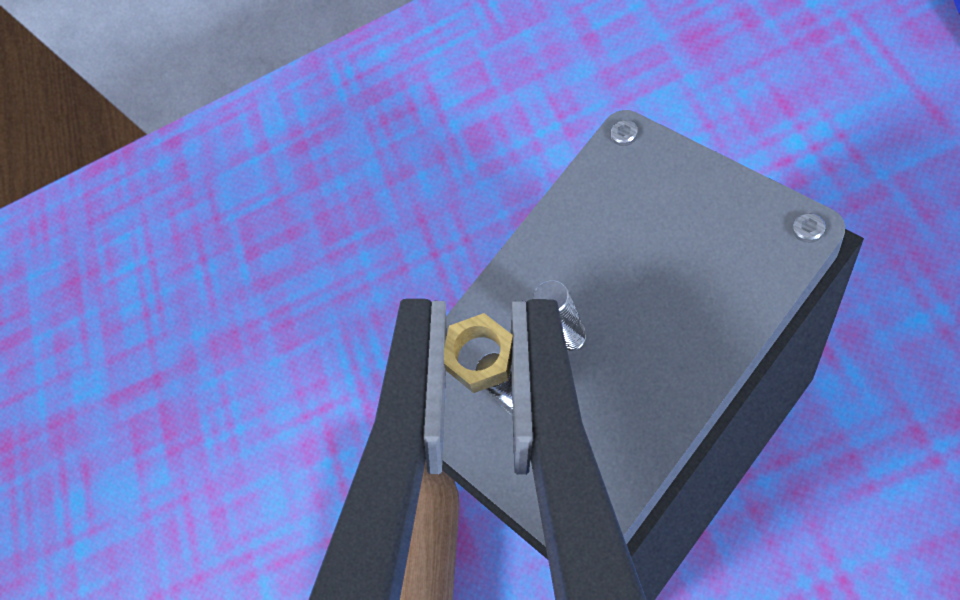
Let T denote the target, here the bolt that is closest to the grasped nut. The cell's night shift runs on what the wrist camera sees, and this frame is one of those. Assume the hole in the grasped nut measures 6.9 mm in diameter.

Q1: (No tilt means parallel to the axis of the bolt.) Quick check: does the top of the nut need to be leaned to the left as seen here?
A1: Yes.
